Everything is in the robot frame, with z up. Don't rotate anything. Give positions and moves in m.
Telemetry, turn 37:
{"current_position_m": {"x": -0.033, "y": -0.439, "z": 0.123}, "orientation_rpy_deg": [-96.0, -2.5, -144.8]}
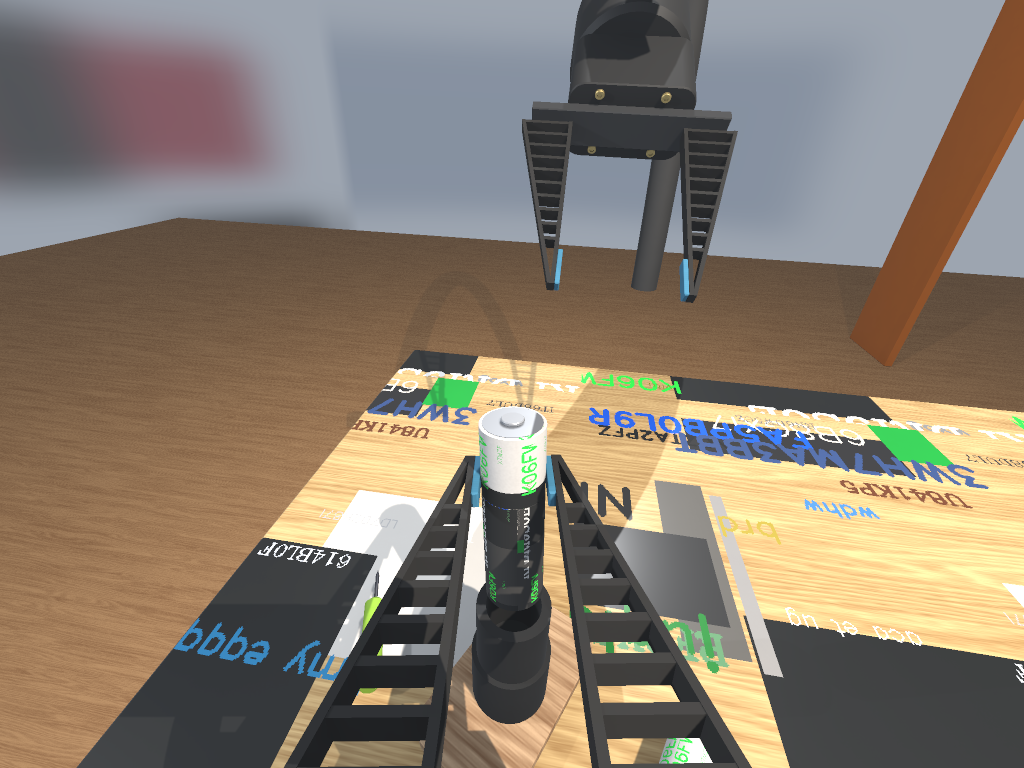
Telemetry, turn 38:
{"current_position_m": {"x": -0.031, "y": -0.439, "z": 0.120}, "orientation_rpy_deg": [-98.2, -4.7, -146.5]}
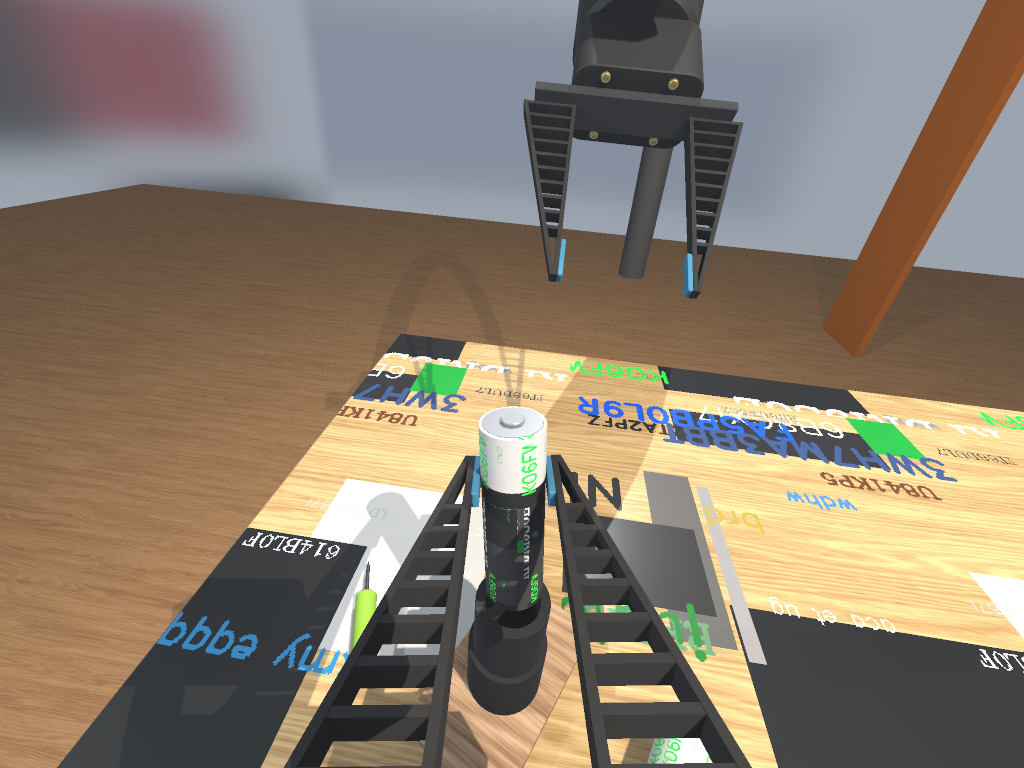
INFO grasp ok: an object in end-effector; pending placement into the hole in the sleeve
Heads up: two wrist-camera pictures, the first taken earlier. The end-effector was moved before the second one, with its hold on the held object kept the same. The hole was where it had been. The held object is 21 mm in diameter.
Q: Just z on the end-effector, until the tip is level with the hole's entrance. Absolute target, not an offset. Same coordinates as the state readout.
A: {"x": -0.031, "y": -0.439, "z": 0.111}
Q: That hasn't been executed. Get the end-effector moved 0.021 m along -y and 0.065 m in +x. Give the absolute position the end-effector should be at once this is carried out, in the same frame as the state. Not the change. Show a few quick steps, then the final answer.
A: Now at {"x": -0.031, "y": -0.439, "z": 0.120}
Move by {"x": 0.065, "y": -0.021, "z": 0.000}
x: -0.031 + 0.065 = 0.034
y: -0.439 - 0.021 = -0.460
z: 0.120 + 0.000 = 0.120
=> {"x": 0.034, "y": -0.460, "z": 0.120}
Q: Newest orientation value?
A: [-98.2, -4.7, -146.5]
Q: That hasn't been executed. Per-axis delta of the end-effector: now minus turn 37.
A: {"x": 0.002, "y": 0.000, "z": -0.003}
